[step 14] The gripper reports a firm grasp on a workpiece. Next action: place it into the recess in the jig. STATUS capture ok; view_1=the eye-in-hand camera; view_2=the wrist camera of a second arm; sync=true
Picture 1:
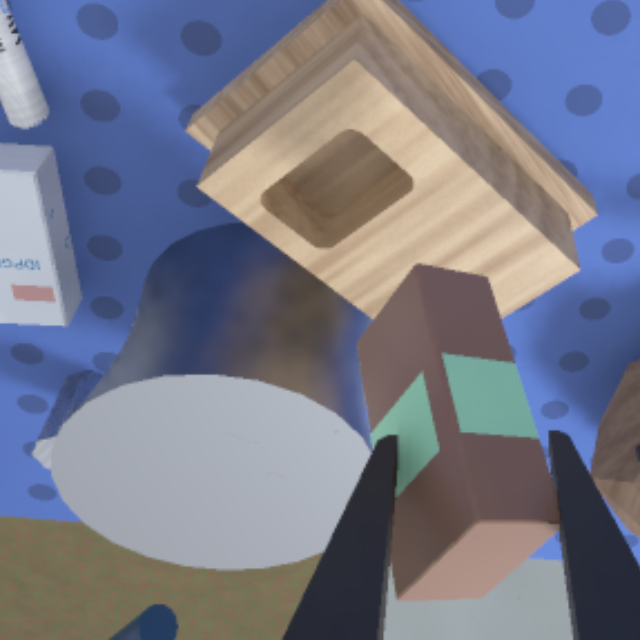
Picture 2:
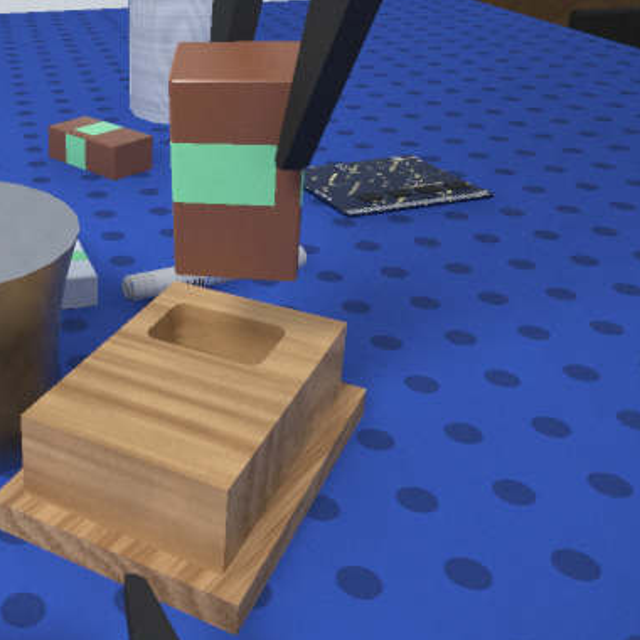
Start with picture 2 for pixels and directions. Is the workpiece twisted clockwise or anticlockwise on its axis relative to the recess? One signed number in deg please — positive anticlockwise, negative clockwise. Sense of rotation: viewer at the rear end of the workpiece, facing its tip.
20

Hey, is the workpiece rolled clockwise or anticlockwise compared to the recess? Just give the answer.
anticlockwise

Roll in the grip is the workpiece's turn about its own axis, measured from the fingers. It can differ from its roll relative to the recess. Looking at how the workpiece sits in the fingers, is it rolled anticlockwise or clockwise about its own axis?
clockwise

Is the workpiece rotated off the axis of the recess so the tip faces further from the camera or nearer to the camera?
further

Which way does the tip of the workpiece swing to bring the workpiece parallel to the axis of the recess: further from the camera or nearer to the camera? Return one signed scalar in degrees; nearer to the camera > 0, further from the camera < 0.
14

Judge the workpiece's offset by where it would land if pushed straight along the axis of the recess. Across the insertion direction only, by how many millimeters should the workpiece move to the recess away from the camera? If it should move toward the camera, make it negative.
+19.3 mm
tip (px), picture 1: (421, 310)
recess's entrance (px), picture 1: (336, 192)
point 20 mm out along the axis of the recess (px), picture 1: (326, 254)
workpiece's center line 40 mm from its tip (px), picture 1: (469, 517)
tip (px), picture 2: (237, 254)
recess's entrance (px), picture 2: (215, 332)
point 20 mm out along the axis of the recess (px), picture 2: (219, 259)
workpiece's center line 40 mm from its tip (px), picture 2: (239, 92)
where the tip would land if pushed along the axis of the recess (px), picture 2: (230, 374)
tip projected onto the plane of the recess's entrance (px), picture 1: (423, 210)
